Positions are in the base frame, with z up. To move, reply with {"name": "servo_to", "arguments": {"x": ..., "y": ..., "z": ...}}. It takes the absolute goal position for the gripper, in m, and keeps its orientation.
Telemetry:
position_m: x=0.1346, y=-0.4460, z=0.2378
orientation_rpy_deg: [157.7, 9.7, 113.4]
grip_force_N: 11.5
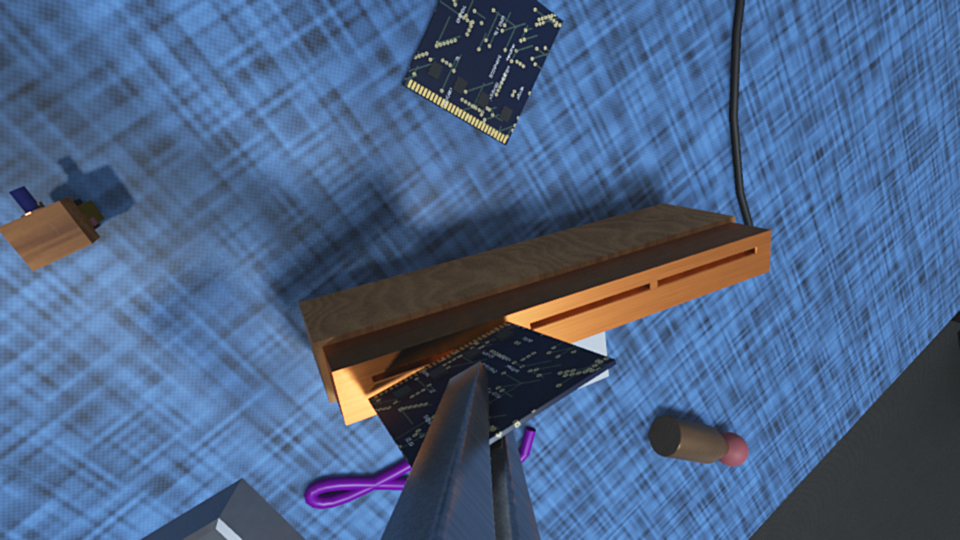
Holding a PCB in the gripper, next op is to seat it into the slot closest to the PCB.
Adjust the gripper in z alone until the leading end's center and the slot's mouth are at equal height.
{"name": "servo_to", "arguments": {"x": 0.1346, "y": -0.4460, "z": 0.2364}}
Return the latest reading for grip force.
11.5 N
